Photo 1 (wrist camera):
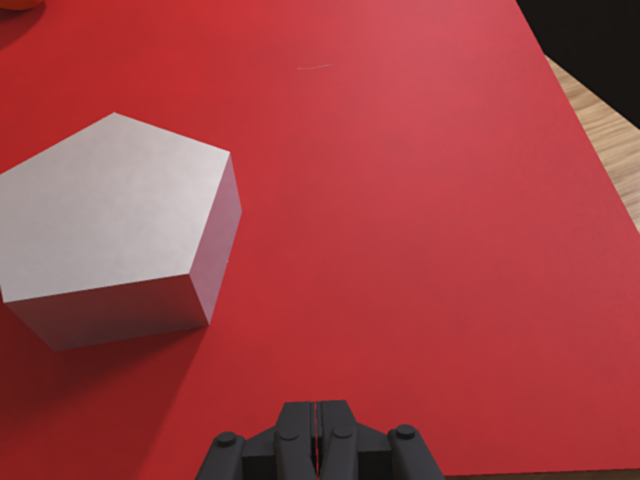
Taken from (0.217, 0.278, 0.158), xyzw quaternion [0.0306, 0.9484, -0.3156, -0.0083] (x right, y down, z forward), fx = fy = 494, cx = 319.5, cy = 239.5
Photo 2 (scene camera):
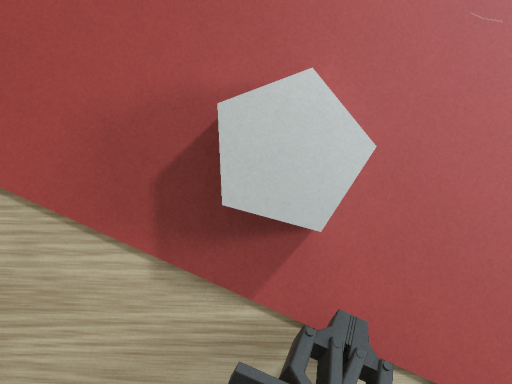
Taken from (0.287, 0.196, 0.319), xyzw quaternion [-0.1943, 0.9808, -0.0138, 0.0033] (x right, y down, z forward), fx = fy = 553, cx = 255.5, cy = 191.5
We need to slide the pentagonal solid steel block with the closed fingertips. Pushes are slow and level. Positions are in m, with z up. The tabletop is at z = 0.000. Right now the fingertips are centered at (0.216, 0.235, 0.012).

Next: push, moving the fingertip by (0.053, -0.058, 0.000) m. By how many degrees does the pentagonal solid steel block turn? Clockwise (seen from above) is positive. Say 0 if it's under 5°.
0

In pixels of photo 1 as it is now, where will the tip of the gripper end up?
(158, 266)
